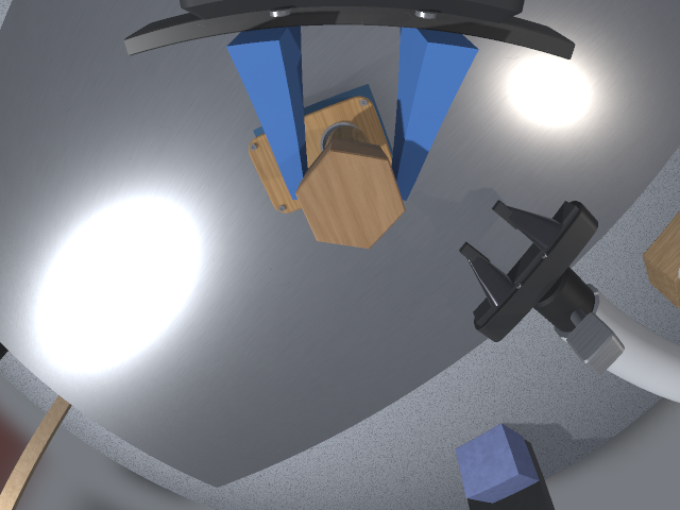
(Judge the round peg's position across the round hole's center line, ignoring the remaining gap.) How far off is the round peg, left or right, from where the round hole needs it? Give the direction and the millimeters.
2.9 mm right
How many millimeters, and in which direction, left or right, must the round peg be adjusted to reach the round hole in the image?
2.9 mm, left
